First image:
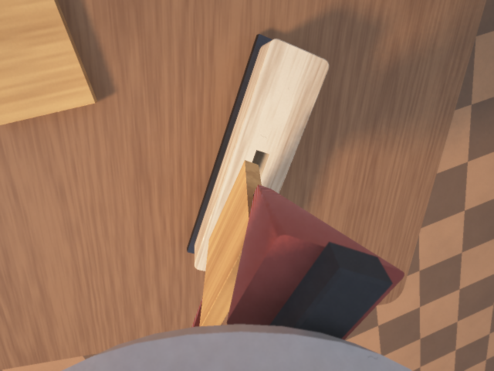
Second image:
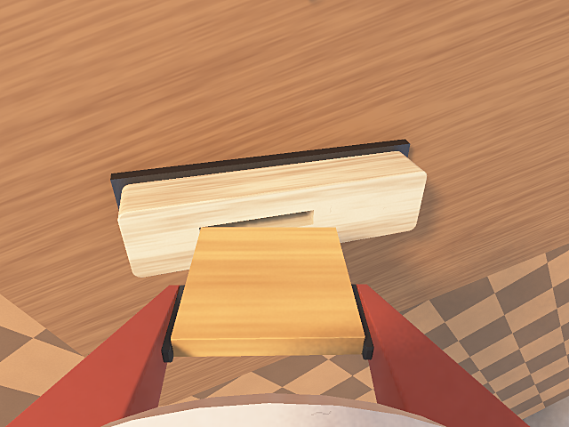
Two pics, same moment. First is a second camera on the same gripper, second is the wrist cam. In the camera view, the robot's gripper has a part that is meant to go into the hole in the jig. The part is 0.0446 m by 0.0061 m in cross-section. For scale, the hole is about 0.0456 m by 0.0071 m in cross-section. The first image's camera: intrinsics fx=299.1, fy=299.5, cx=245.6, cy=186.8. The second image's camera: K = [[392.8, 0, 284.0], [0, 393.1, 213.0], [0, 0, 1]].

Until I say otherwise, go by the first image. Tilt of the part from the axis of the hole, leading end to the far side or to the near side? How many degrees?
near side, 9°
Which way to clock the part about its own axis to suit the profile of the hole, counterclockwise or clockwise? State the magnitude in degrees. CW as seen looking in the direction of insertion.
counterclockwise, 2°
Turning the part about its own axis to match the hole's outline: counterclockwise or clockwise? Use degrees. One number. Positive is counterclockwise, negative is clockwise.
2
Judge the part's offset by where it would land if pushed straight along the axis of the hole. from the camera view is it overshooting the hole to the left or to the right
to the left
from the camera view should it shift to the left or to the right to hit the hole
to the right
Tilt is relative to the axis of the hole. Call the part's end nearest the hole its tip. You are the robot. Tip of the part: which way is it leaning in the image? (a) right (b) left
a
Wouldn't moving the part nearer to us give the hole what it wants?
No
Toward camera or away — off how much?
6 mm toward the camera.
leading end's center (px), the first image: (231, 204)
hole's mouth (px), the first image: (247, 193)
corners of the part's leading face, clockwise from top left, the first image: (244, 159), (258, 164), (221, 242), (209, 239)
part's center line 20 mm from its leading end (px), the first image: (231, 233)
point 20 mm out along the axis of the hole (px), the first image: (254, 208)
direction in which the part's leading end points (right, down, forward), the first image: [-0.03, -0.51, 0.86]
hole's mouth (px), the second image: (258, 225)
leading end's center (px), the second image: (268, 234)
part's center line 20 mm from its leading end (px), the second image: (268, 272)
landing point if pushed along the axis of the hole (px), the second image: (256, 202)
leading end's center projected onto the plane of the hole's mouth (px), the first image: (227, 188)
